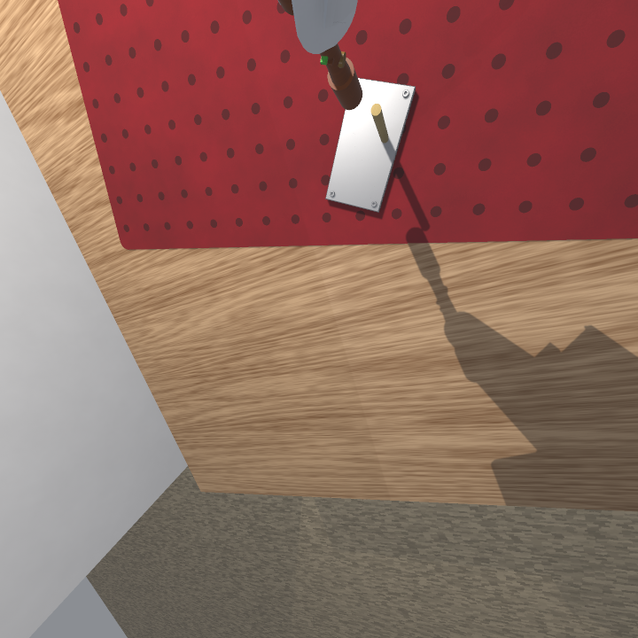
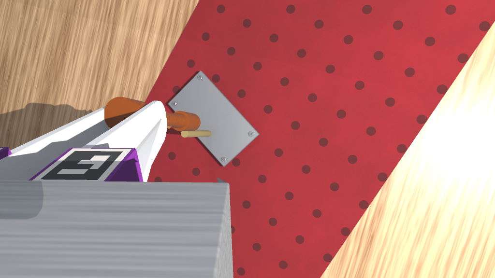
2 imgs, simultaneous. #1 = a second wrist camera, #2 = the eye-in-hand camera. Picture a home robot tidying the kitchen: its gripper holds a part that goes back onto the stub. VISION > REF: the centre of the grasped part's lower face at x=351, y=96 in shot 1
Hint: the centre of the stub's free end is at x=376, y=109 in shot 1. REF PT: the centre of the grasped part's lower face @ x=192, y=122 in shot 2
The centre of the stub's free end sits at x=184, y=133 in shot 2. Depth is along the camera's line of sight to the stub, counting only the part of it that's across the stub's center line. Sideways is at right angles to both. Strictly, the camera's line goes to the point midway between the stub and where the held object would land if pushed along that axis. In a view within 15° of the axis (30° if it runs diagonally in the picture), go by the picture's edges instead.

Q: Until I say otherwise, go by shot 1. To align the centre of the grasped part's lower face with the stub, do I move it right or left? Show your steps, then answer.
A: Leading end at x=351, y=96, stub at x=376, y=109
Gap along the axis ≈ 10.9 mm
Pushed straight on, it lands at x=354, y=104
Its miss has a component of 18.4 px left
Scale that way ≈ 1.88 px/mm
Offset = 18.4 / 1.88 = 9.8 mm
Answer: Right

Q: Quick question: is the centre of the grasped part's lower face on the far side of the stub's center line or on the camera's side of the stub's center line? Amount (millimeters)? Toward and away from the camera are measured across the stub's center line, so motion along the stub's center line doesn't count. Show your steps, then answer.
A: Shot 1: leading end at x=351, y=96, stub at x=376, y=109
Shot 2: leading end at x=192, y=122, stub at x=184, y=133
Let g be the gap along the axis, d the offset away from shot 1's camera, and s the offset to the right in shot 1
s ≈ -9.8 mm
In shot 1 it looks 11.8 mm out along the axis: 0.34 g + 0.94 d + 0.07 s = 11.8
In shot 2 it looks -5.5 mm out along the axis: 0.39 g - 0.91 d + 0.12 s = -5.5
Solving: g = 10.8 mm, d = 9.4 mm
Answer: Far side, 9.4 mm
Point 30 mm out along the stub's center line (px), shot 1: x=369, y=86
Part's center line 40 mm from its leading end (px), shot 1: x=331, y=53
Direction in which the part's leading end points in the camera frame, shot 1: [0.32, -0.28, 0.91]
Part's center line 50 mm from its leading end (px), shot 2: x=161, y=119
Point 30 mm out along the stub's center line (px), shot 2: x=166, y=133
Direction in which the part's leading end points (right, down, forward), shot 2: [0.13, -0.03, 0.99]
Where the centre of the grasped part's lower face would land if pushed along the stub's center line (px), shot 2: x=197, y=122

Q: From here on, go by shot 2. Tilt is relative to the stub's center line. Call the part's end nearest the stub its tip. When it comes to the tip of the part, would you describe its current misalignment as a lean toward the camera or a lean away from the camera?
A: Away

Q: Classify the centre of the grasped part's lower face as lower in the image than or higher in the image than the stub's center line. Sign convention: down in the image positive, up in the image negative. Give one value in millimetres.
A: -9.0

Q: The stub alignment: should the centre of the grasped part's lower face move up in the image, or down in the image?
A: Down
